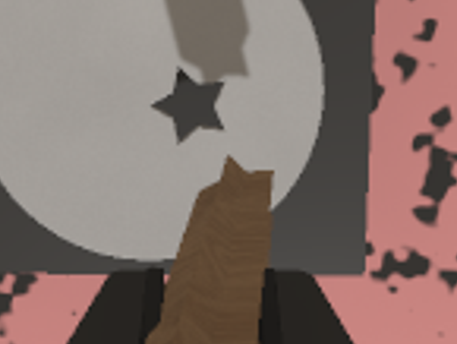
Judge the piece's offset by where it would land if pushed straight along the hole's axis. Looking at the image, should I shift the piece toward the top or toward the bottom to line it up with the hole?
Shift it toward the top of the image.

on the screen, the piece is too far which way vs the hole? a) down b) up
a

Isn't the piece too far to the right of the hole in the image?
Yes

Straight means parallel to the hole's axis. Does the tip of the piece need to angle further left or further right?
Further left

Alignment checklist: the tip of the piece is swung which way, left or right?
right
